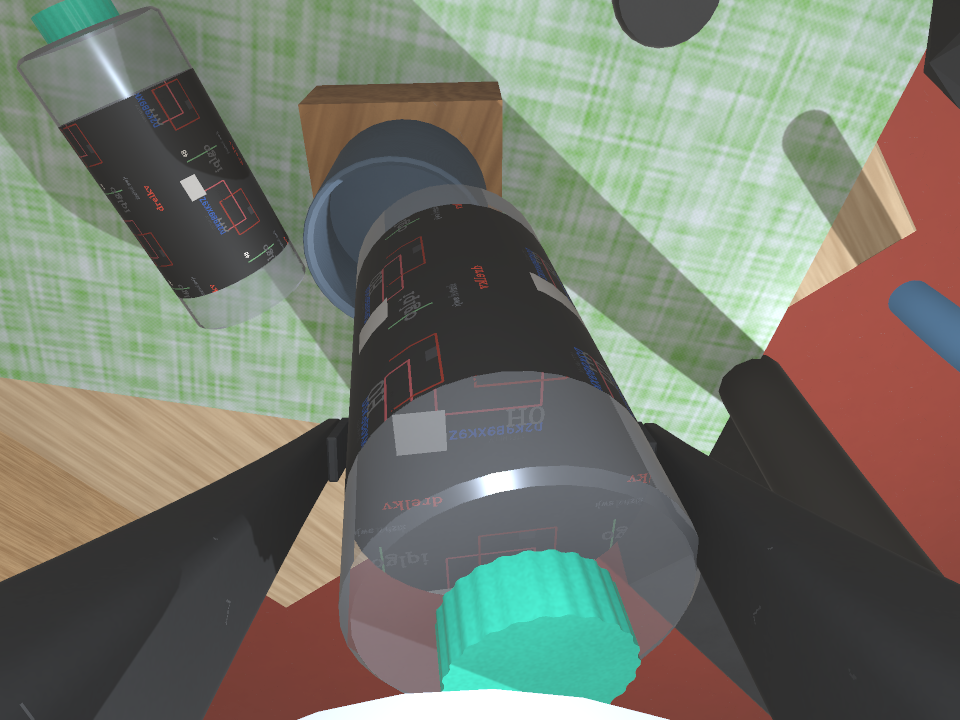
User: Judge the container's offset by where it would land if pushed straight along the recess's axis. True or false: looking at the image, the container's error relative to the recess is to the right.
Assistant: True

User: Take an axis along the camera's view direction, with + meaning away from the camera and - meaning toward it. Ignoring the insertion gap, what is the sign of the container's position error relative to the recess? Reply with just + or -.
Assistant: -

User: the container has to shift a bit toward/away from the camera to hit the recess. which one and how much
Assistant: away, 12 mm

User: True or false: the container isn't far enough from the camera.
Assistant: True

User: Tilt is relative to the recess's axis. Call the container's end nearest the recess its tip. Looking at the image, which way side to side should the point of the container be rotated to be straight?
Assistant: Right

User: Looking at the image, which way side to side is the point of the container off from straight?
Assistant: Left

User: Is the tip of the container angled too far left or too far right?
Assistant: Too far left
